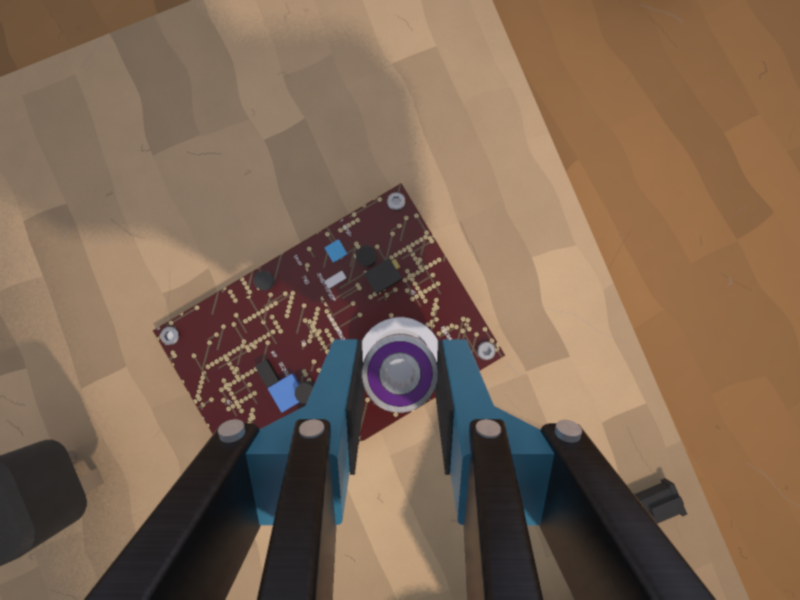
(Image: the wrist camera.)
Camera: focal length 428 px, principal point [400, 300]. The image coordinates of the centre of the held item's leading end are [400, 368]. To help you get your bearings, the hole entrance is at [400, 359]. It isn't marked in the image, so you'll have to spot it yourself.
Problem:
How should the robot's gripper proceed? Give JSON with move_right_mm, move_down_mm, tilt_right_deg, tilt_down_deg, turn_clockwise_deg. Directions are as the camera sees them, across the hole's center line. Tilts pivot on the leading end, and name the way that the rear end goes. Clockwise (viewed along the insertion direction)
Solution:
{"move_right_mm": 0.0, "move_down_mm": 0.0, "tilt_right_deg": 0, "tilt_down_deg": 0, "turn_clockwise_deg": 0}
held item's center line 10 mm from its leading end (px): [400, 373]
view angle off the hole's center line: 6 deg
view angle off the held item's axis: 7 deg
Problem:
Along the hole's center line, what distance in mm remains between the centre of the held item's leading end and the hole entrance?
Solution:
Can't tell exactly from nearly end-on: roughly 10 to 26 mm. A look from the side would settle it.
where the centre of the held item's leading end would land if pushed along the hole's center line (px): [400, 359]
